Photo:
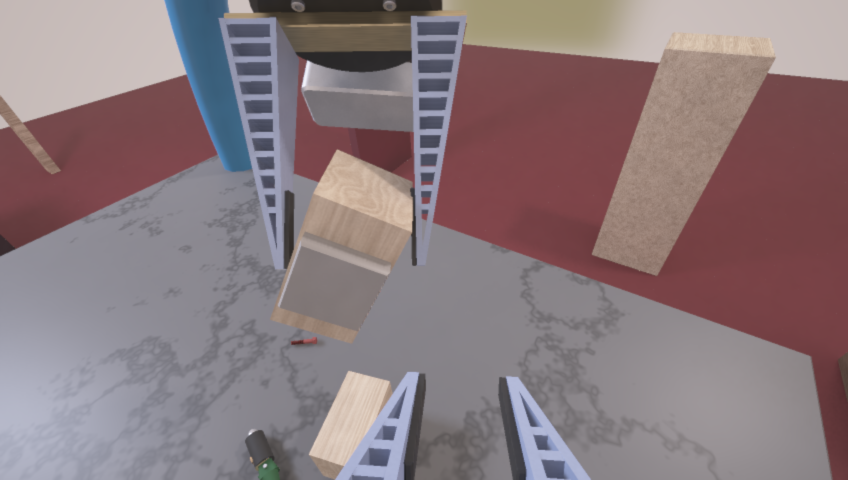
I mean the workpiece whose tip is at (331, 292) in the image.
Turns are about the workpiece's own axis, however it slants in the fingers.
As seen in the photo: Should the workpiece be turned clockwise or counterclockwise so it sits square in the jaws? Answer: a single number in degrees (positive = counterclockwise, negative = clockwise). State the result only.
26
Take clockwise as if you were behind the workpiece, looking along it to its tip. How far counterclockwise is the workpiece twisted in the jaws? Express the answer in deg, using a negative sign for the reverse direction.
26
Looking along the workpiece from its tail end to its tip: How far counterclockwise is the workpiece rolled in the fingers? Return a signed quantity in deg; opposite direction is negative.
26
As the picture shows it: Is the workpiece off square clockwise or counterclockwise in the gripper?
clockwise
